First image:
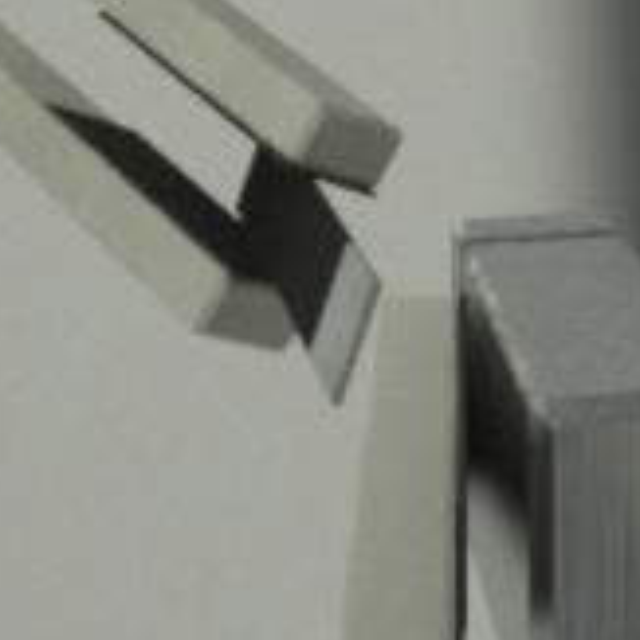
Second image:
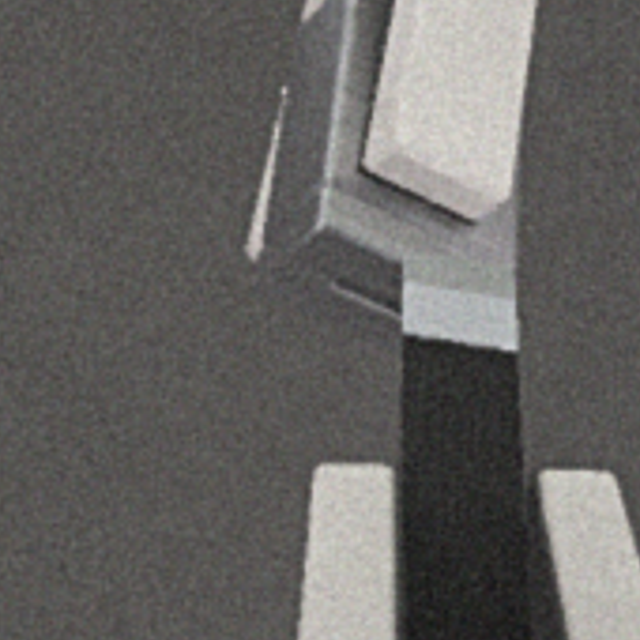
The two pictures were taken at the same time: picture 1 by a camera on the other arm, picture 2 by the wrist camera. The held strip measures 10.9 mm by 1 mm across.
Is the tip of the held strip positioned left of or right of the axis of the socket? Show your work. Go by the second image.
Tip at (458, 262), socket at (384, 304)
Gap along the axis ≈ 3.5 mm
Pushed straight in, it lands at (460, 232)
Its miss has a component of 70.3 px right
Scale that way ≈ 9.85 px/mm
Offset = 70.3 / 9.85 = 7.1 mm
=> Right

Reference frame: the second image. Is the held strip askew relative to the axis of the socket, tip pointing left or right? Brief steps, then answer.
Tip at (458, 262)
30 mm back along its center line: (463, 535)
If it were straight, that would be at (440, 554)
The difference has a component of 21.1 px right
At about 11.74 px/mm, that's 21.1 / 11.74 = 1.8 mm
Its back end leans asin(1.8 / 30) = 3° that way, so its tip points left
=> Left

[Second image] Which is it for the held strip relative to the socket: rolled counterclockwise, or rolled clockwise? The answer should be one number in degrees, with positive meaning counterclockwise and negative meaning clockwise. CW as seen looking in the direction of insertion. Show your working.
Across its tip, its midline runs from (404, 253) to (512, 271)
Matched to the socket, that would run from (411, 240) to (504, 283)
So it's rolled about 20° counterclockwise
=> 20

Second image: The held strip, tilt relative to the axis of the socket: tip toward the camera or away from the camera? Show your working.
Tip at (458, 262)
30 mm back along its center line: (463, 535)
If it were straight, that would be at (440, 554)
The difference has a component of 19.5 px toward the camera
At about 6.2 px/mm, that's 19.5 / 6.2 = 3.1 mm
Its back end leans asin(3.1 / 30) = 6° that way, so its tip points away from the camera
=> Away

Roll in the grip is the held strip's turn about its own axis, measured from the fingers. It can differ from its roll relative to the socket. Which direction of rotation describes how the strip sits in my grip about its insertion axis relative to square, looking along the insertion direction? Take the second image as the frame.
Clockwise

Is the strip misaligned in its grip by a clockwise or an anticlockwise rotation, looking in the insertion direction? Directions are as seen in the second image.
Clockwise

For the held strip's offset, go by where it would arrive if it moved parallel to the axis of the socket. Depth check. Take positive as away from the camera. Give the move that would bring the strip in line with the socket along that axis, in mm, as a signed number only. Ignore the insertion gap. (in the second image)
+13.0
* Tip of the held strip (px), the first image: (357, 343)
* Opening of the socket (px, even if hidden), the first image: (532, 352)
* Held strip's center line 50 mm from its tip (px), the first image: (256, 164)
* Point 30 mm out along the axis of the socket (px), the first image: (476, 230)
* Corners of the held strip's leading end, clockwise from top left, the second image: (405, 249), (514, 267), (511, 274), (403, 256)
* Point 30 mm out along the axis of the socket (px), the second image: (356, 584)
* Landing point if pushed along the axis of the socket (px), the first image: (361, 360)

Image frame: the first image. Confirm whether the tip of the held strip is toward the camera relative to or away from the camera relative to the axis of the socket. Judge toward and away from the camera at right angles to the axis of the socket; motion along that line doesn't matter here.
Toward

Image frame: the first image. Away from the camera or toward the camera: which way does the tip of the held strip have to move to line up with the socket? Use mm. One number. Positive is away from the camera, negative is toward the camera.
5.2
